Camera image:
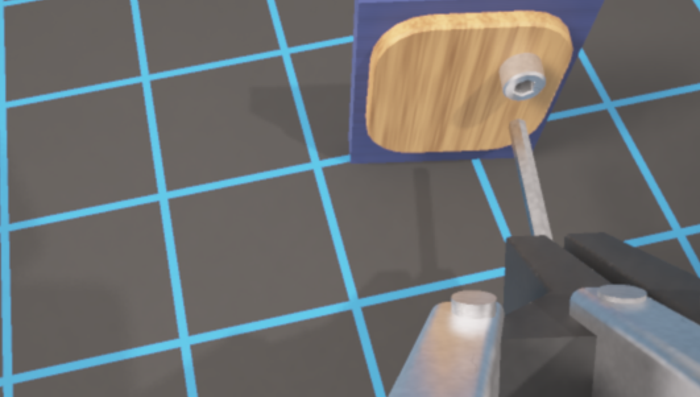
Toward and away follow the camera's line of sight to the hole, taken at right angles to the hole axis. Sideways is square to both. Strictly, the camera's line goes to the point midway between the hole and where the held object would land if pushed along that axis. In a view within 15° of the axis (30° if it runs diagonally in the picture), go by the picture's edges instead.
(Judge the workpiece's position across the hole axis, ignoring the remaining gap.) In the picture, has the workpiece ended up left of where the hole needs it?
Yes
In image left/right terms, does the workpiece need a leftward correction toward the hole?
No
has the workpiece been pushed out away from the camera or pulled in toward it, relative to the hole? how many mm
pushed out away from the camera, 5.4 mm
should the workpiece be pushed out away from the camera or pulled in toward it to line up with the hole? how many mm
pulled in toward the camera, 5.4 mm
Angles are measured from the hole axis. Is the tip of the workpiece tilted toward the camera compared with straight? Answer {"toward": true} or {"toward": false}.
{"toward": false}
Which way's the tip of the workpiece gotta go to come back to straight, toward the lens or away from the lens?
Toward
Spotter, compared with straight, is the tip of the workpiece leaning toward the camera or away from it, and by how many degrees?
Away from the camera, 2.6°
